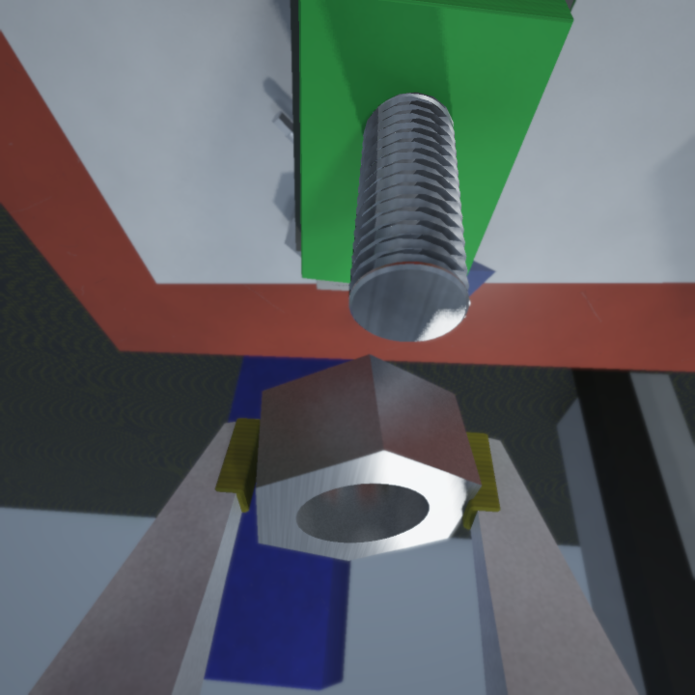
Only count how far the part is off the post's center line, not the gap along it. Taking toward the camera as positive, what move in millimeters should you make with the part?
21.6 mm
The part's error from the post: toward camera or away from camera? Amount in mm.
Away from camera, 21.6 mm.
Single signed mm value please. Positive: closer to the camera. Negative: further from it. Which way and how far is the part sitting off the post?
-21.6
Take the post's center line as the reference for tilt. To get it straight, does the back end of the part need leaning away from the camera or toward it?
Away from the camera
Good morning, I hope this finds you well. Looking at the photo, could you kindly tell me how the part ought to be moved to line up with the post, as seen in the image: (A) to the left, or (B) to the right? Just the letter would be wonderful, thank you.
B
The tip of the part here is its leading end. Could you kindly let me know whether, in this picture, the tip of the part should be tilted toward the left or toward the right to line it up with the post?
The tip should be tilted toward the right.
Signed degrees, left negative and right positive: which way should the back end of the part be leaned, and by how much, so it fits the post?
-9°
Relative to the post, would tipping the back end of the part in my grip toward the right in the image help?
No
